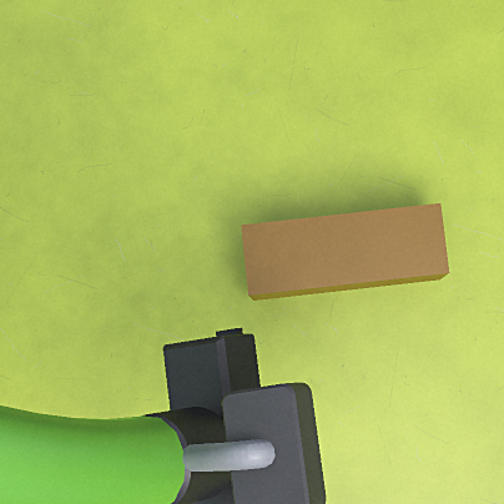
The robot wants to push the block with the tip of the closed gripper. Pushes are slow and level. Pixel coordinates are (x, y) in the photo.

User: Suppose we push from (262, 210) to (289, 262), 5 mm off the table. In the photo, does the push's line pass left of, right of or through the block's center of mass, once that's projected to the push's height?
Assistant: Left of it

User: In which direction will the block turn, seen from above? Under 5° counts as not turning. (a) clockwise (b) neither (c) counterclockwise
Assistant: c
